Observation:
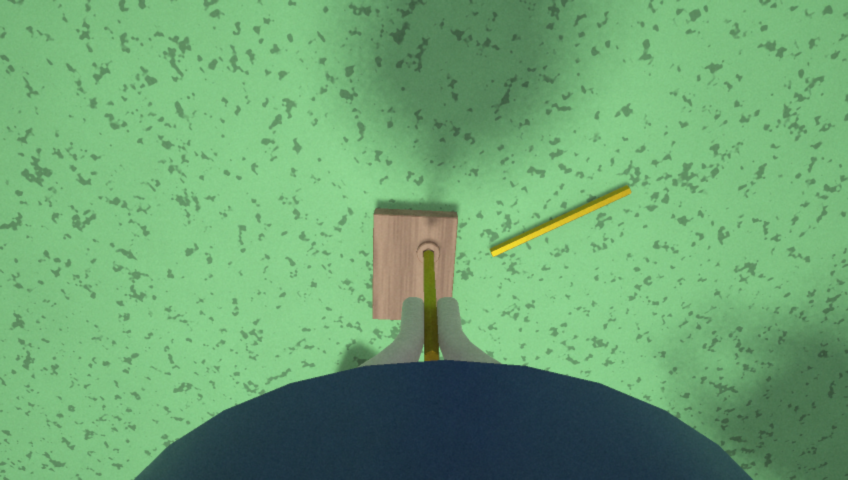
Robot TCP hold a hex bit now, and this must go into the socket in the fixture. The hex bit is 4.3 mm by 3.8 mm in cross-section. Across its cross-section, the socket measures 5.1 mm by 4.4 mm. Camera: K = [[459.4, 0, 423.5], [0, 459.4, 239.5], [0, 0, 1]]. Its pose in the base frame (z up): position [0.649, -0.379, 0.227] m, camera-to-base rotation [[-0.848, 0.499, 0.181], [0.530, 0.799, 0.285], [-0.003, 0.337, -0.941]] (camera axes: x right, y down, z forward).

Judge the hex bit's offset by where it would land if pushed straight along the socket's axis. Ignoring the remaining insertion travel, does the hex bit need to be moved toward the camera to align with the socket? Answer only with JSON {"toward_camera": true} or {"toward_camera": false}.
{"toward_camera": false}

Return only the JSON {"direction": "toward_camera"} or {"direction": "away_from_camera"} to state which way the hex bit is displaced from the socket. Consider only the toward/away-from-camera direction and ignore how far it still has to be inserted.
{"direction": "toward_camera"}

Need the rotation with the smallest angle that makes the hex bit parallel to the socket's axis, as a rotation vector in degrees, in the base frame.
[3, -1, 0]

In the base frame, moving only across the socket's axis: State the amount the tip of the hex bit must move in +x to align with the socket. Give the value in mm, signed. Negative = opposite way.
2.9

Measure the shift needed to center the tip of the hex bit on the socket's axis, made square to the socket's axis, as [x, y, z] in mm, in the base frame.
[2.9, 4.8, 0.0]

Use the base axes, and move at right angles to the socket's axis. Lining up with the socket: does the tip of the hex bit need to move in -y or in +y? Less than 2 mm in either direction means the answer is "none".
+y

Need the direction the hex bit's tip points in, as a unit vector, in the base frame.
[-0.02, -0.05, -1.00]

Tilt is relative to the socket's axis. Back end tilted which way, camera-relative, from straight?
Away from the camera.

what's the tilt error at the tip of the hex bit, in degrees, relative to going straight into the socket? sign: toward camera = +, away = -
+3°
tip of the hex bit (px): [428, 254]
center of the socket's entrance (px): [428, 254]
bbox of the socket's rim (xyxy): [422, 248, 434, 259]
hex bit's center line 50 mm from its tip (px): [430, 332]
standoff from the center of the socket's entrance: 14.8 mm
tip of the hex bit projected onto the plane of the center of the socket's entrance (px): [428, 241]
